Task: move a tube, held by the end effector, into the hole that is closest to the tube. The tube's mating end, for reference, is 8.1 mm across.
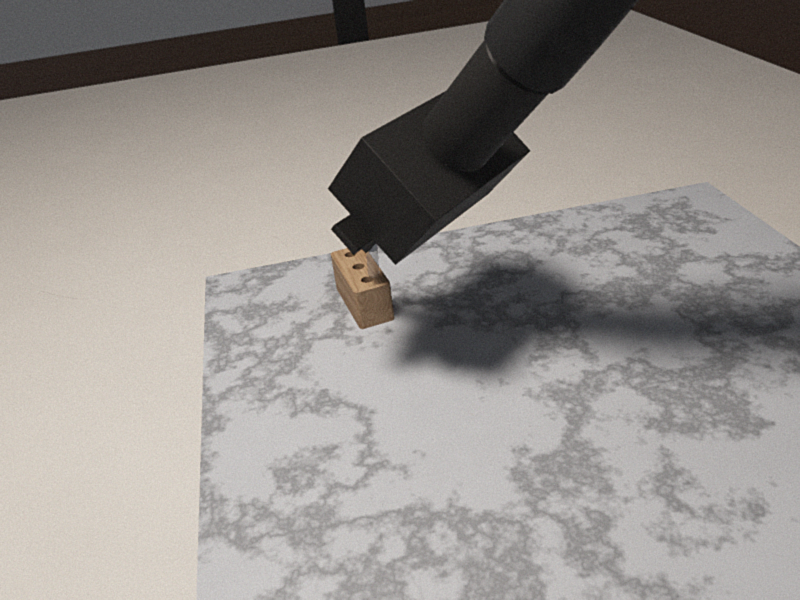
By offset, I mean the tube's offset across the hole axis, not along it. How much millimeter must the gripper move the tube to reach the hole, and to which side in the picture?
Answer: 4.9 mm to the left
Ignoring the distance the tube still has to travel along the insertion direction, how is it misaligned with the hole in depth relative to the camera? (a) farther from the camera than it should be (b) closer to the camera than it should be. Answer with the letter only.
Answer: b
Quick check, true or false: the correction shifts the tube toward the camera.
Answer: False
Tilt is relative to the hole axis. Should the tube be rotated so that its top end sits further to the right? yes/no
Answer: no
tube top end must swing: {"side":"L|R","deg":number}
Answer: {"side":"L","deg":3}
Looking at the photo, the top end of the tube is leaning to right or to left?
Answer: right
